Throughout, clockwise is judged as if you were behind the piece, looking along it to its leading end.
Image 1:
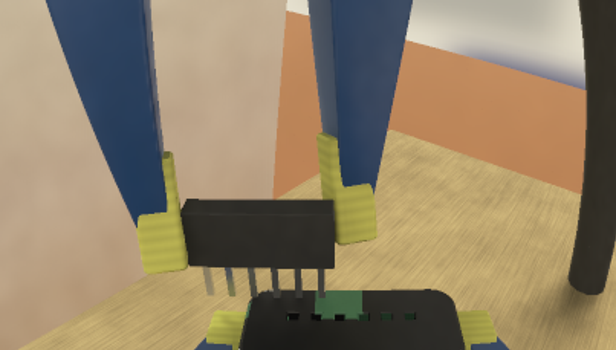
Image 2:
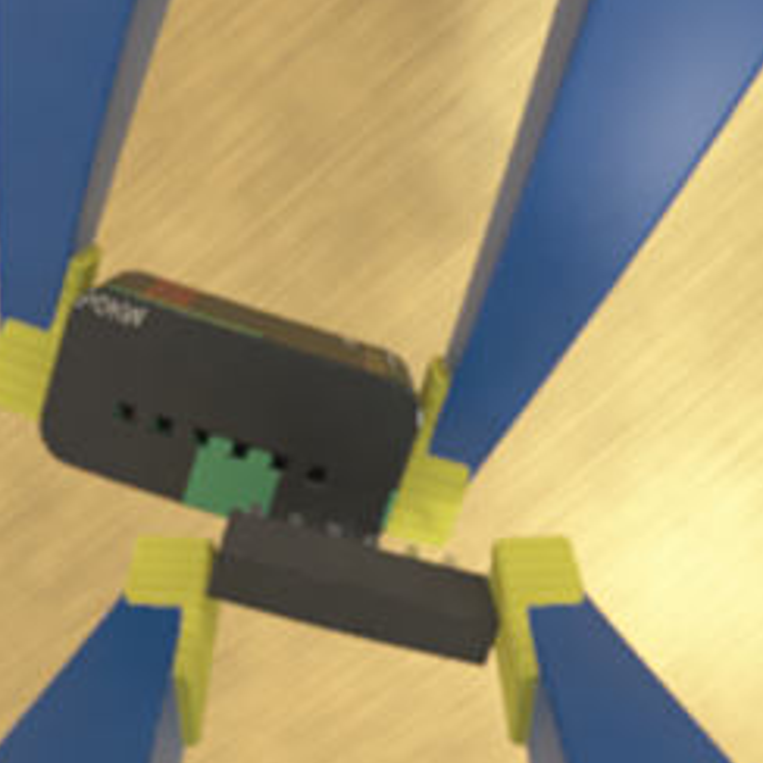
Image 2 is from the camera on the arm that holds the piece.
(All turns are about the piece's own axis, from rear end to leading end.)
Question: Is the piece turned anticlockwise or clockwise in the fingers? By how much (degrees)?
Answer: 16 deg clockwise
